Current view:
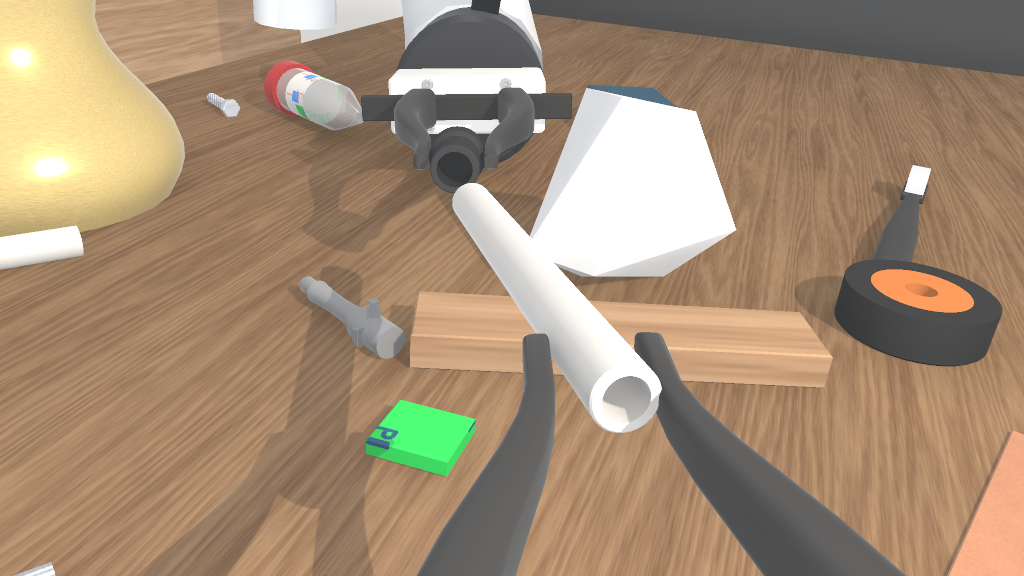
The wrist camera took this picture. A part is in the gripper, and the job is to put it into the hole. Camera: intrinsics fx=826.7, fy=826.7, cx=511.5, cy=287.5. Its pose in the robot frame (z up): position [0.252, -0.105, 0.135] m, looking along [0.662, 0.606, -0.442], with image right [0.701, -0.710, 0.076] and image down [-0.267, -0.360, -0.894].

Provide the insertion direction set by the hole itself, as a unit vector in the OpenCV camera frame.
[-0.01, -0.37, 0.93]

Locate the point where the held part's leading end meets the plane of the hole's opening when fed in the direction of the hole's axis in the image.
(474, 178)

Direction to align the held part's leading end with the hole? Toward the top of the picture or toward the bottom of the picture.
up

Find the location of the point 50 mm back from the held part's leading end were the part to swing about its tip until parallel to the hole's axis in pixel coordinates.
(464, 263)

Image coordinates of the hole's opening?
(454, 169)

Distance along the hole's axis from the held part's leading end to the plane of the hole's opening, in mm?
Hard to tell when looking along the axis: about 15 to 42 mm. A side view would help.

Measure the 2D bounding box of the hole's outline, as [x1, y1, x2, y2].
[436, 151, 472, 187]

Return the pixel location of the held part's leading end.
(471, 202)

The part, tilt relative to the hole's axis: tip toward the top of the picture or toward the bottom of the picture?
down

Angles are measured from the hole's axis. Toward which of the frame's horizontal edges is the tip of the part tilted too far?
Toward the bottom edge

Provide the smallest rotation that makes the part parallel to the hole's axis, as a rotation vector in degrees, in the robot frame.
[2, -3, -12]

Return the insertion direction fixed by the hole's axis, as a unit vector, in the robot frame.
[0.70, 0.71, -0.08]

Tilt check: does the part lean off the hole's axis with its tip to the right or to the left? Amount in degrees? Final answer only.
left, 12 degrees

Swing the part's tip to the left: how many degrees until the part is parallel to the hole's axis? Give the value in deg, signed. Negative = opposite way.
-12

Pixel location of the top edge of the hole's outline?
(454, 151)

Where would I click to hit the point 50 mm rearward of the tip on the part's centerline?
(510, 251)

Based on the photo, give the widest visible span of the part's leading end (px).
39 px

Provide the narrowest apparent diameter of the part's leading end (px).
37 px

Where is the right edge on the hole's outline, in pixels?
(472, 169)
